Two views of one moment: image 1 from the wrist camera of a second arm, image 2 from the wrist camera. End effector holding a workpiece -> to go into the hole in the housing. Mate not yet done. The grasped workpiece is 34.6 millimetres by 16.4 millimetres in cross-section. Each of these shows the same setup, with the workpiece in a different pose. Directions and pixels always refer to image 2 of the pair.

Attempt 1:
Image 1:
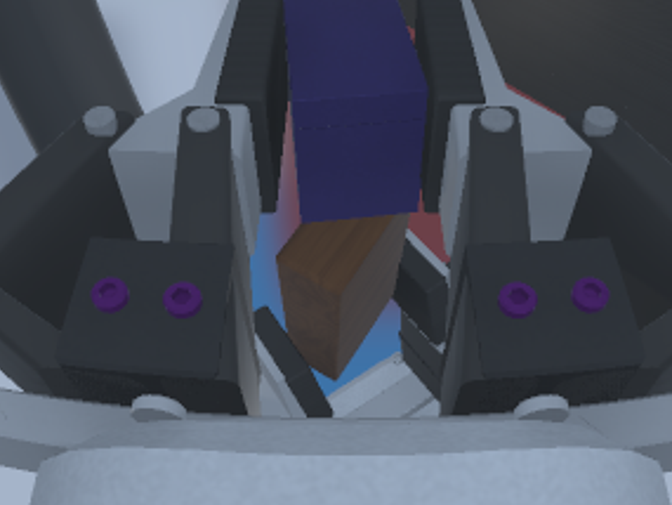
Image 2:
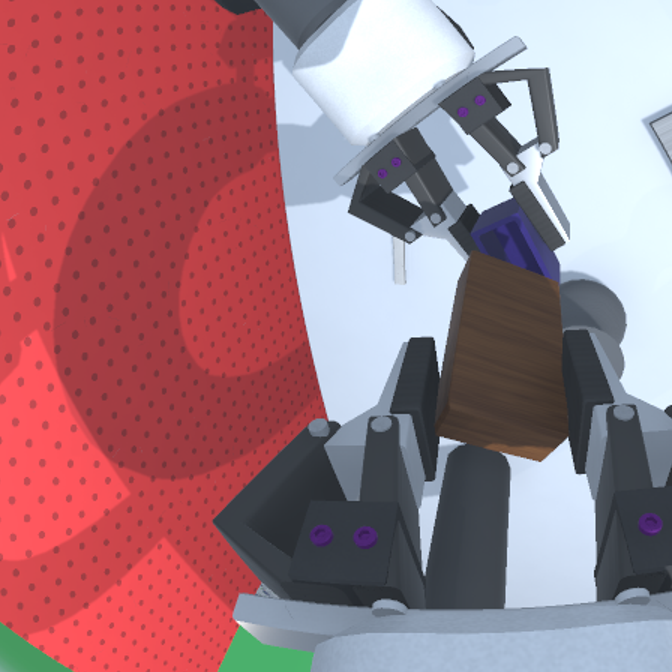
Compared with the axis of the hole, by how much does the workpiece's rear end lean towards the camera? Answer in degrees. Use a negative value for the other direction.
-9

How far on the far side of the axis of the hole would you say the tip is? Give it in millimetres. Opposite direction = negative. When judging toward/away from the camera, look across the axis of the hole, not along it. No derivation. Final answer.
-2.0

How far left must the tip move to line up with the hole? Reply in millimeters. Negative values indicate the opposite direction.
-1.4

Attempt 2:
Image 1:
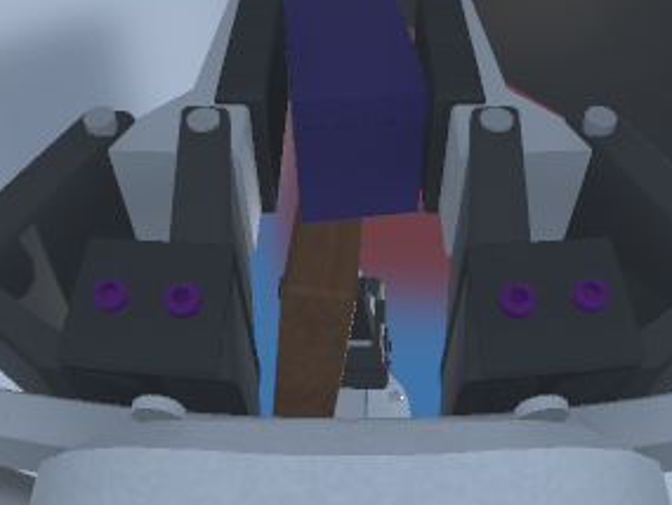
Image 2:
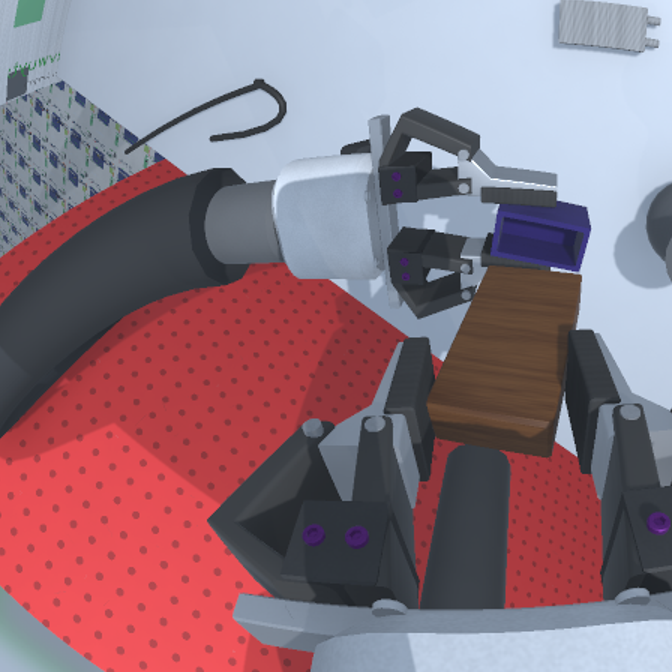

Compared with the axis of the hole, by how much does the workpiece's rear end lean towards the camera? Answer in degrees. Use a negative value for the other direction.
-7

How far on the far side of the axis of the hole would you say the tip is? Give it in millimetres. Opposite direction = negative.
4.9

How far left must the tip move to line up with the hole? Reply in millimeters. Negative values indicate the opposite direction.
-0.6

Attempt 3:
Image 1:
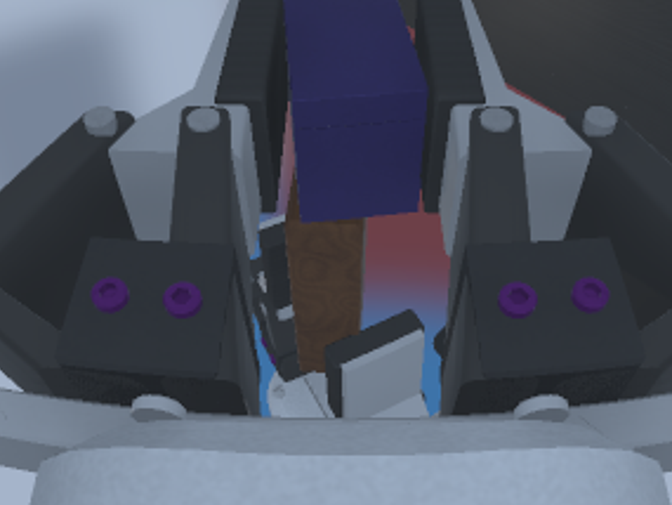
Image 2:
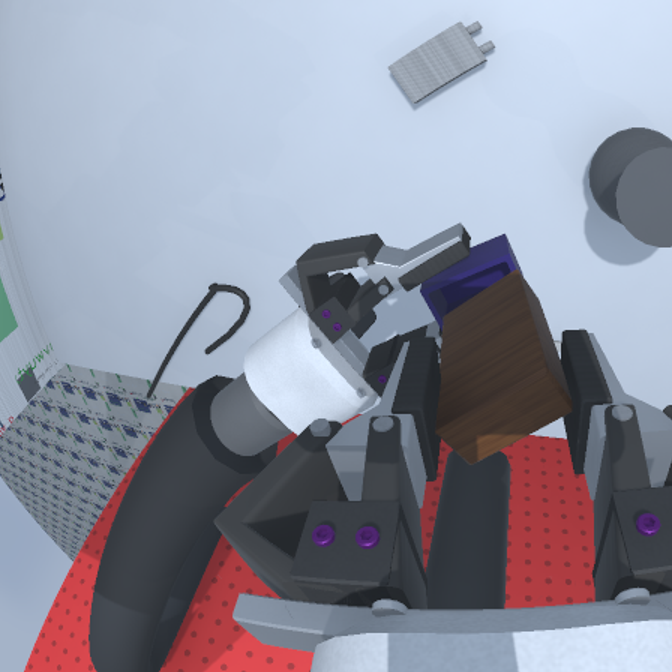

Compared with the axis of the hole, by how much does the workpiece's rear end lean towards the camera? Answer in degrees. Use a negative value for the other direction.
0

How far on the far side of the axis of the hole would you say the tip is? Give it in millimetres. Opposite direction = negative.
0.4

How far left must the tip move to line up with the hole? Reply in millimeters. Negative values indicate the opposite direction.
6.5

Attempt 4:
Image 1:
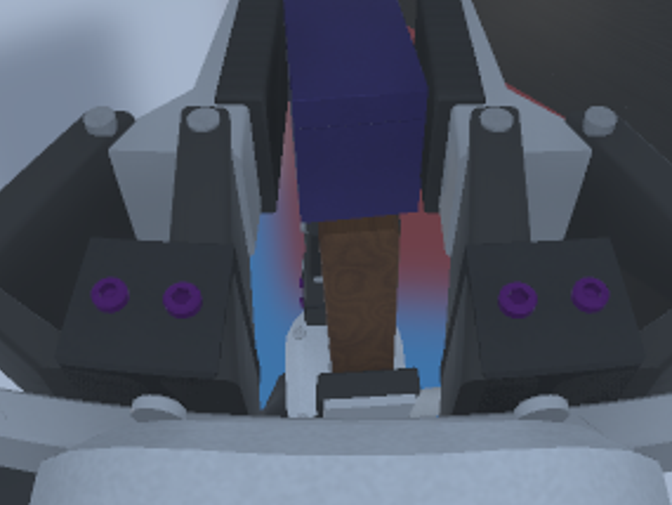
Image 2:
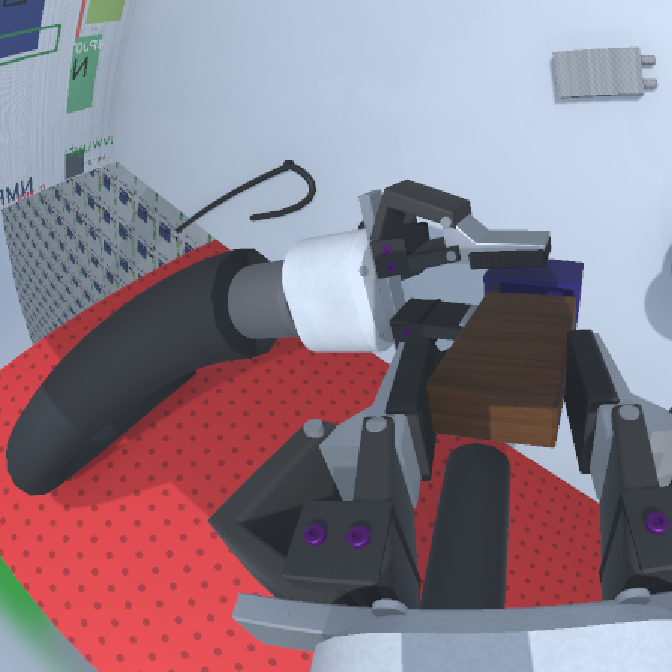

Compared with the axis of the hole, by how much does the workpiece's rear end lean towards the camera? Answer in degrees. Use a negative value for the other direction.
1

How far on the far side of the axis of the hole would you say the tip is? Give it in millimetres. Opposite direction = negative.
-2.1

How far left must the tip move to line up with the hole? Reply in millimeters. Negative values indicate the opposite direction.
1.5
